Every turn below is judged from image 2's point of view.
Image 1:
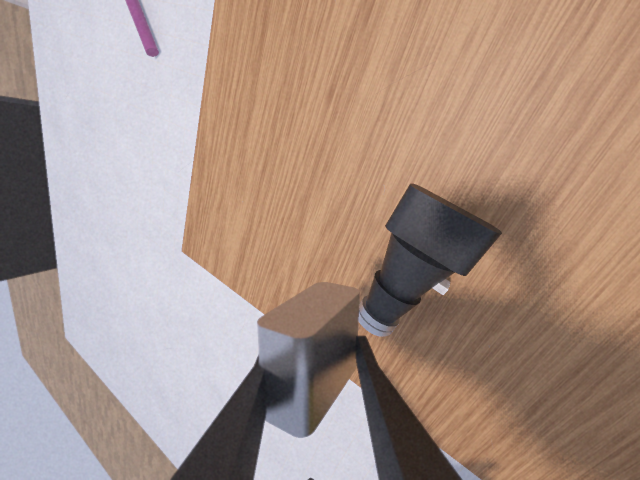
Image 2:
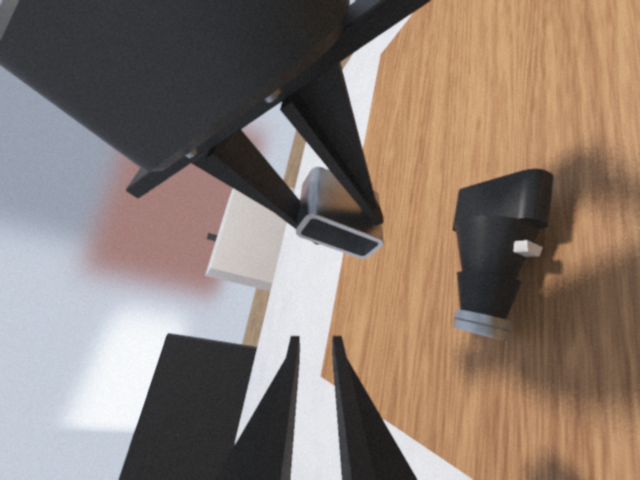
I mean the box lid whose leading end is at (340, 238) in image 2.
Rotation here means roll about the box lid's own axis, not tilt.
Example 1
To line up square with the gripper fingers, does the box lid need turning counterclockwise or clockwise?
clockwise
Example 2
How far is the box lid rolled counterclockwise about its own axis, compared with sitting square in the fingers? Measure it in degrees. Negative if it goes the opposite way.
+30
